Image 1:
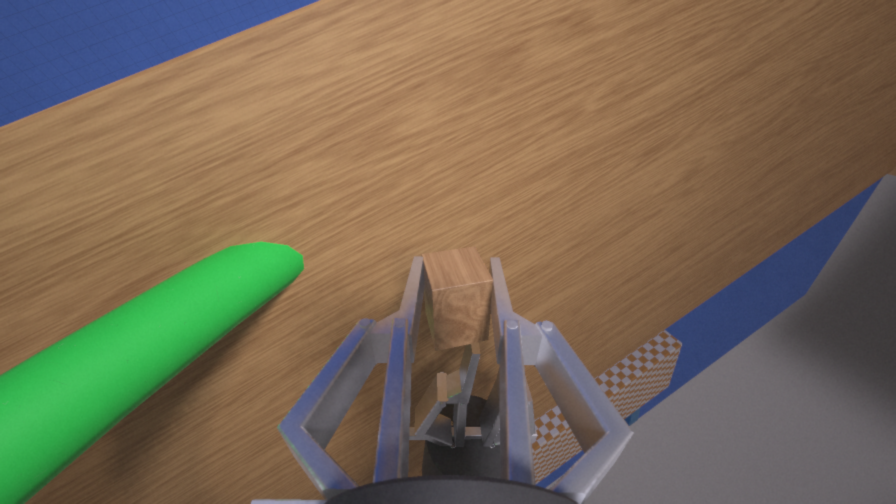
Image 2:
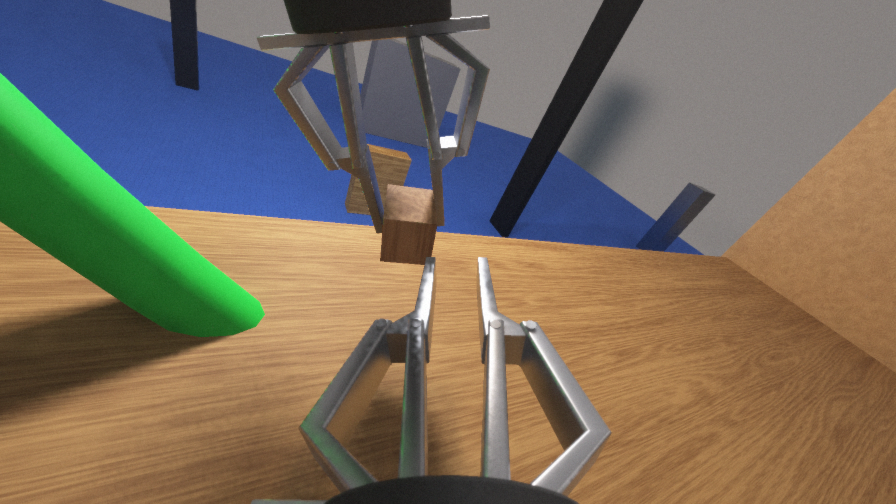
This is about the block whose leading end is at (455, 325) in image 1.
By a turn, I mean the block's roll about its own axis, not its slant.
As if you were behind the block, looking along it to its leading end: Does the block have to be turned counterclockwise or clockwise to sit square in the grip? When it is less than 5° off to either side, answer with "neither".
clockwise
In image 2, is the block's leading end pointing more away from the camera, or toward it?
toward
